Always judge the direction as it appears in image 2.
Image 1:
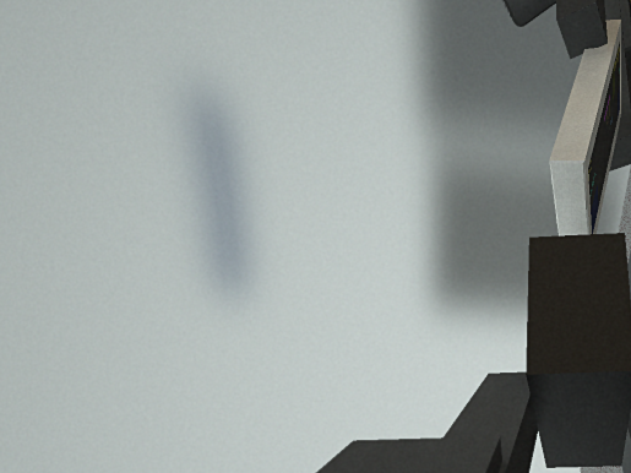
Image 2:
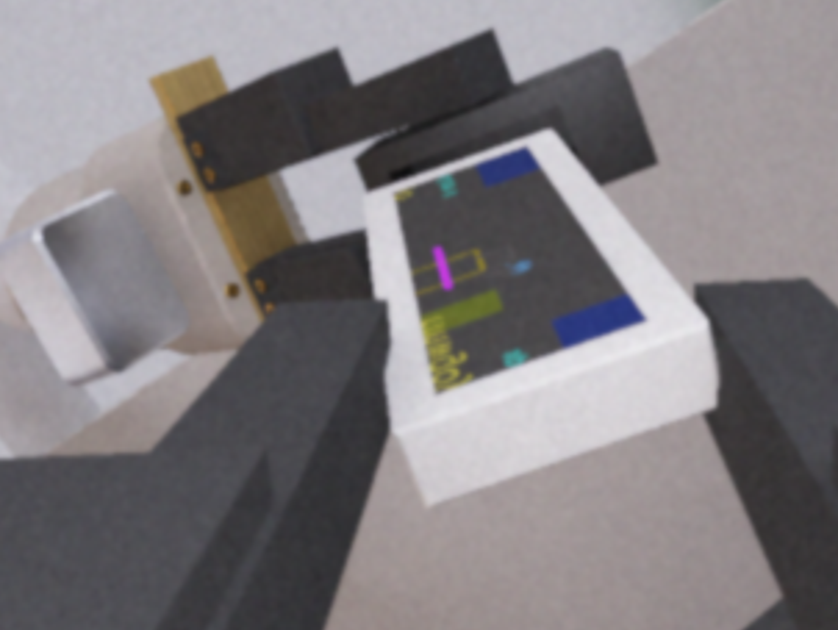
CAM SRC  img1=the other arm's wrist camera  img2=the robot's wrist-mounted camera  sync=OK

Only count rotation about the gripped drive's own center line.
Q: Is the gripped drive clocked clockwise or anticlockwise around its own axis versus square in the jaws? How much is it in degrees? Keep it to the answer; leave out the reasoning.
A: anticlockwise, 14°
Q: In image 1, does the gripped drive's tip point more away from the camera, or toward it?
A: toward
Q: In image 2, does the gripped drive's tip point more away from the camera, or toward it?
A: away
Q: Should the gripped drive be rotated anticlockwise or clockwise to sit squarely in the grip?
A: clockwise
